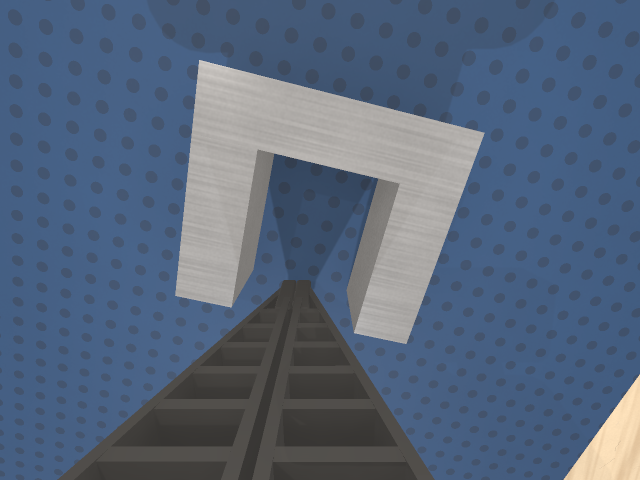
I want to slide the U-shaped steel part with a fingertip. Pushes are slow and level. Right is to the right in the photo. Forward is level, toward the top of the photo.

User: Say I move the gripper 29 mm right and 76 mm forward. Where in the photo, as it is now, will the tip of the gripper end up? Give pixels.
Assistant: (386, 74)

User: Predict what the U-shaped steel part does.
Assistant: It slides, and turns counterclockwise by about 15° (seen from above).

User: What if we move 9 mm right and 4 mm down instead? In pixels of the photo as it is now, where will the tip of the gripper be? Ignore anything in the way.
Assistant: (320, 292)

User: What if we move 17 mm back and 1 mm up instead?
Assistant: (298, 338)

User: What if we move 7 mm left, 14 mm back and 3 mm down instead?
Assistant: (281, 325)
